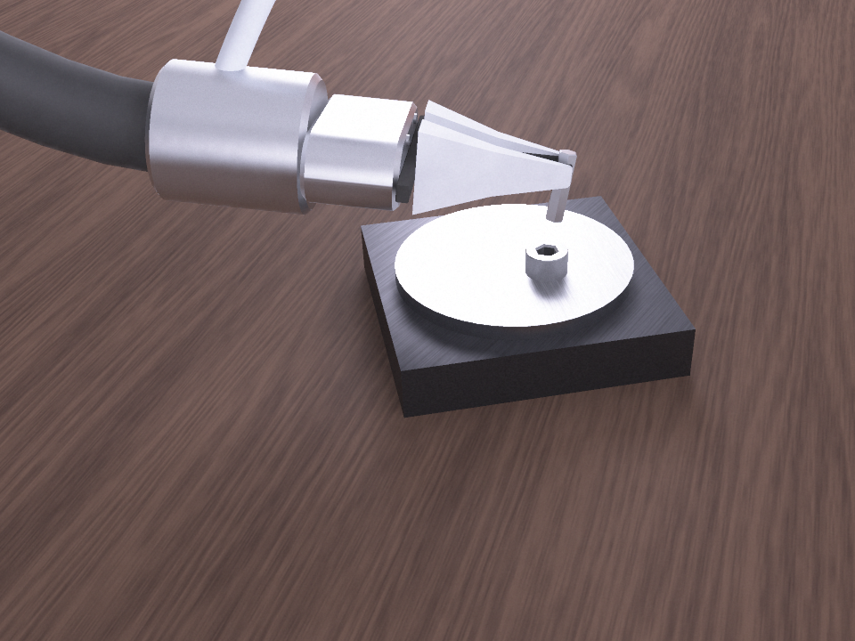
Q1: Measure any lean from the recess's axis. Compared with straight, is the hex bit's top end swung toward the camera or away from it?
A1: The top end is swung away from the camera.

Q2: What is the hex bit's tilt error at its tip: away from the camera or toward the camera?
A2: The tip is off by 9° toward the camera.

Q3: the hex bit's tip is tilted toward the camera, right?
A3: yes

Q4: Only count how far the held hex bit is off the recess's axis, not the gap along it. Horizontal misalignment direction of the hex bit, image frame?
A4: right

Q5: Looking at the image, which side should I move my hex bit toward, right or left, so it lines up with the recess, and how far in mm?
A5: Left, 3.0 mm

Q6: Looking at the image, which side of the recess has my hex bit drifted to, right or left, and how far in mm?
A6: Right, 3.0 mm

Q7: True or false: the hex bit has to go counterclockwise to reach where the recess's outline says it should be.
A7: True.

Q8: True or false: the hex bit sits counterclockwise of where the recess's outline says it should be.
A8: False.

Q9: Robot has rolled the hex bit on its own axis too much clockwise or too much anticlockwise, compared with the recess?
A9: clockwise

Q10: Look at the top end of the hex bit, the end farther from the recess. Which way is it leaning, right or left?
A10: Right

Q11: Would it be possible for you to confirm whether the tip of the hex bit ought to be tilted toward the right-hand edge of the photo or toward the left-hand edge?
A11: It ought to be tilted toward the right-hand edge.

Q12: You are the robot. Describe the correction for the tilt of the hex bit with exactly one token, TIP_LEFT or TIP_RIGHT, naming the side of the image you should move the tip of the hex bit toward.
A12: TIP_RIGHT
